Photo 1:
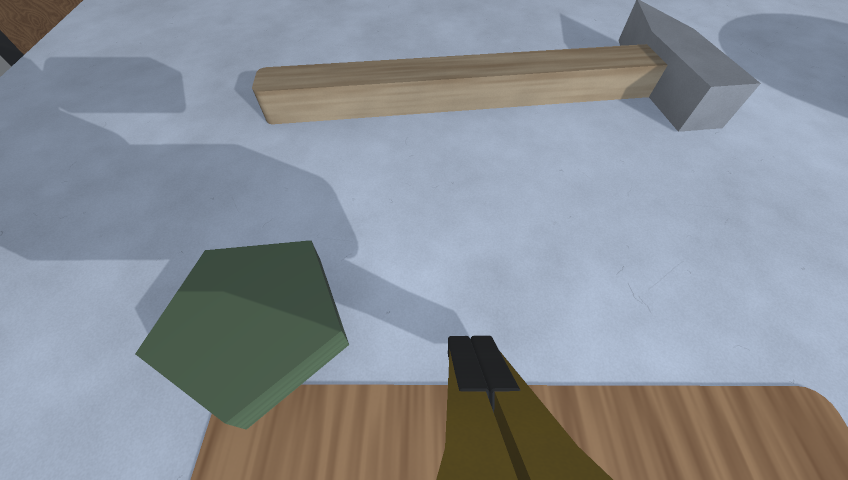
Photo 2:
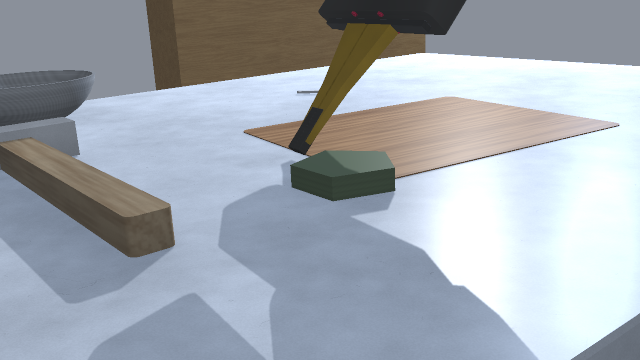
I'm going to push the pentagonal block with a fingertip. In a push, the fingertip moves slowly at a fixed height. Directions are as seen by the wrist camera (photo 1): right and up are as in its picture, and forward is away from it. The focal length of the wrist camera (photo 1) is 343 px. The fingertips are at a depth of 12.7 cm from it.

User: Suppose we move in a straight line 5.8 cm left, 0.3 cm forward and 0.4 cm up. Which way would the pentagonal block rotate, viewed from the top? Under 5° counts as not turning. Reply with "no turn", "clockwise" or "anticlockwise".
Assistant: no turn
